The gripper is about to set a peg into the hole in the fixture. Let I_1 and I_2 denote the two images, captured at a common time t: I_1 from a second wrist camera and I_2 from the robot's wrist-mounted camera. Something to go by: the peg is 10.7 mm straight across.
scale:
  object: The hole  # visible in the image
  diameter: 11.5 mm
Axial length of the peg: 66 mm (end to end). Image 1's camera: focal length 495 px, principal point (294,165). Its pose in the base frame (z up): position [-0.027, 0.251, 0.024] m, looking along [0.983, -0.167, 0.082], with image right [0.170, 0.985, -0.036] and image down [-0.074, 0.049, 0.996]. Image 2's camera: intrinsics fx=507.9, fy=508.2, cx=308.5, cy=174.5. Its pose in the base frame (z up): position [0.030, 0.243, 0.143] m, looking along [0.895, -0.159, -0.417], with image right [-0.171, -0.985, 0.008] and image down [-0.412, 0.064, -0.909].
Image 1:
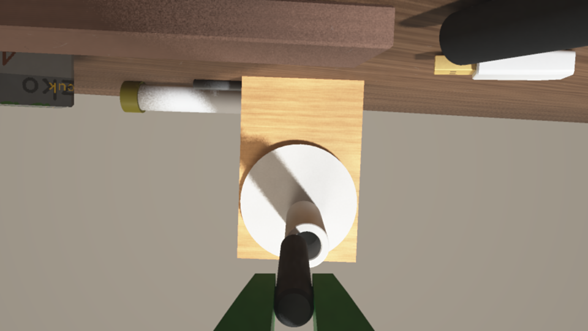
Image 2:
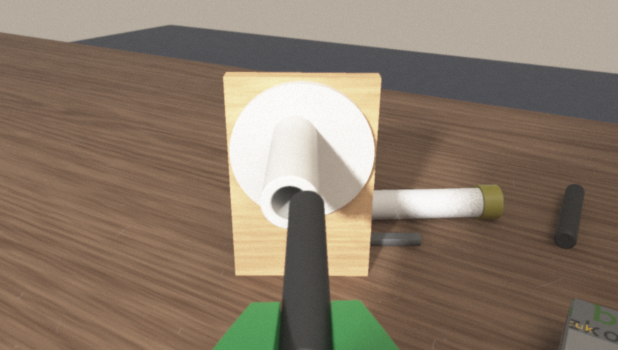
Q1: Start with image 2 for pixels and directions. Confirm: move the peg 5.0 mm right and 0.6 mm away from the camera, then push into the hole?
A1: Not yet. That move goes the wrong way. Move the peg 5.0 mm left and 0.6 mm away from the camera. Then push it straight in.
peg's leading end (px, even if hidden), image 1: (293,247)
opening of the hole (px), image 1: (306,245)
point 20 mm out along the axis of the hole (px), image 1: (308,259)
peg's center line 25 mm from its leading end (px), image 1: (293,265)
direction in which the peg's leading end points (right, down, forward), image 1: [0.00, -0.08, 1.00]
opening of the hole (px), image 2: (290,203)
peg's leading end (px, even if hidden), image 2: (306,204)
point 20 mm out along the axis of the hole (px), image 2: (287,239)
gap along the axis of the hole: 1.2 mm
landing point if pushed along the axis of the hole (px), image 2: (306,202)
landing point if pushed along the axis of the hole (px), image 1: (293,246)
